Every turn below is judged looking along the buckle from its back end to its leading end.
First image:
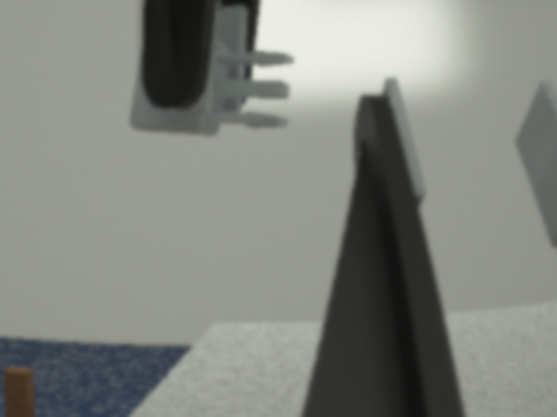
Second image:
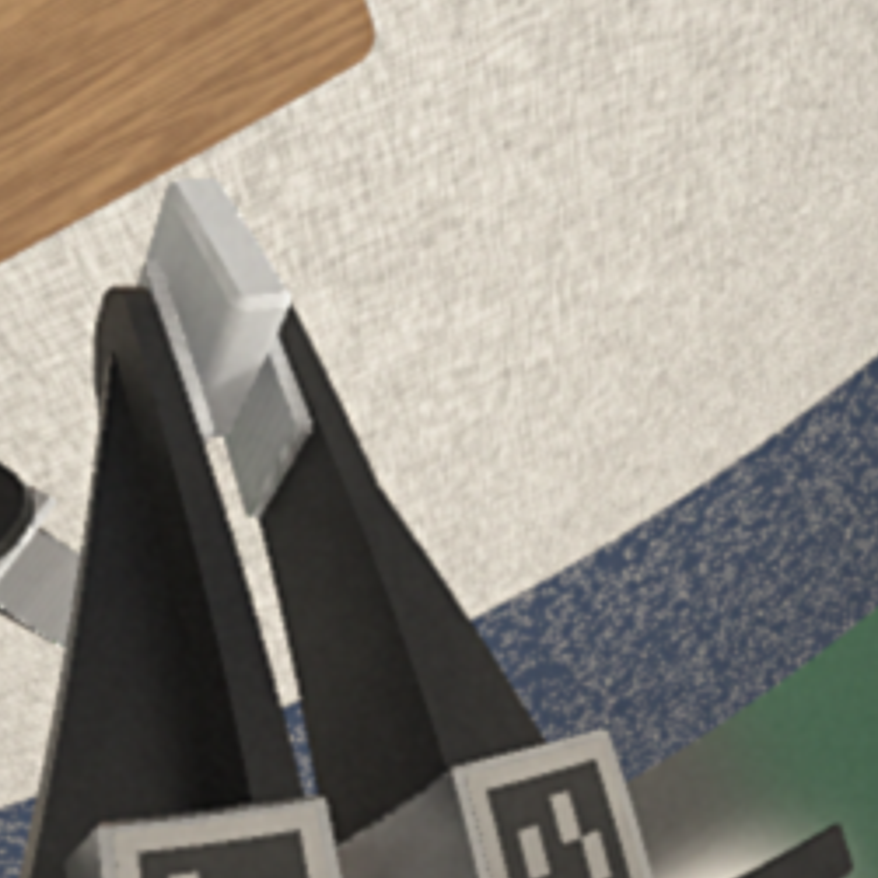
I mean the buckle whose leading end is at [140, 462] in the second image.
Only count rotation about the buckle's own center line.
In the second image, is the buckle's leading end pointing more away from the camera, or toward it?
away
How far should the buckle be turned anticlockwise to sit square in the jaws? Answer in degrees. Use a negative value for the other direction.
-7
